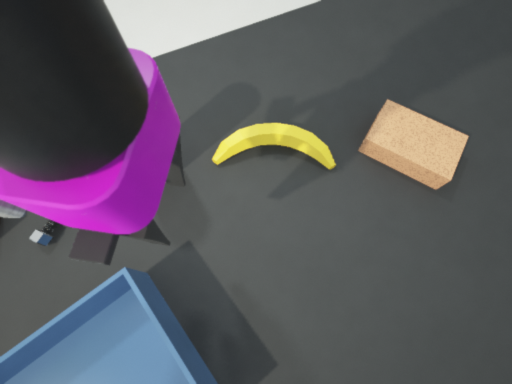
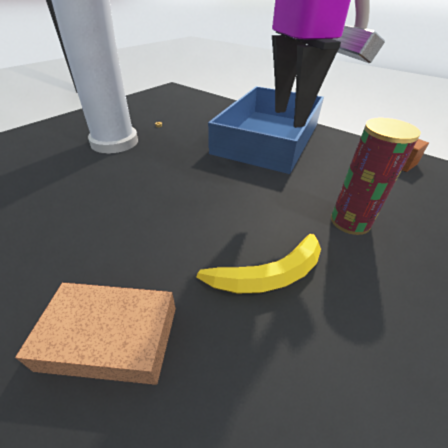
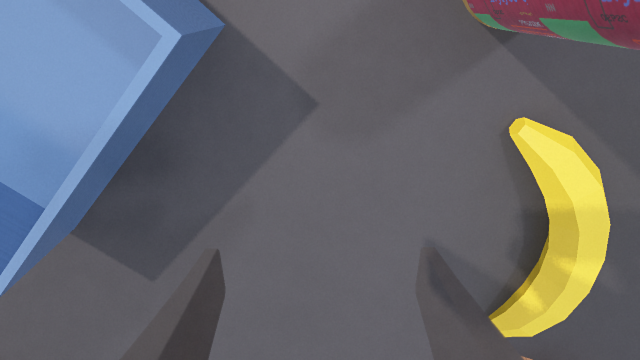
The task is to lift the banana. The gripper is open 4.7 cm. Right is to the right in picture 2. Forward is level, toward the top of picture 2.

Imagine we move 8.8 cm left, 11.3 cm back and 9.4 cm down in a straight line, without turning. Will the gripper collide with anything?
No
